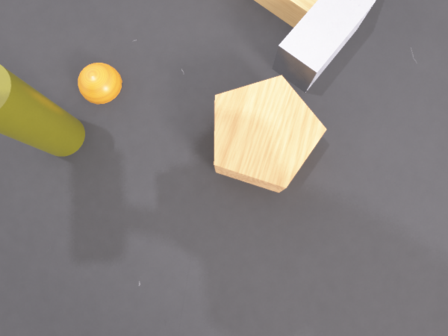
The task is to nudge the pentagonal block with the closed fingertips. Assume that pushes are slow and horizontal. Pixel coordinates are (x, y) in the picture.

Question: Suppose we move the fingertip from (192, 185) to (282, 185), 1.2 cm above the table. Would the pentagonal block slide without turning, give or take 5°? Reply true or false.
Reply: false
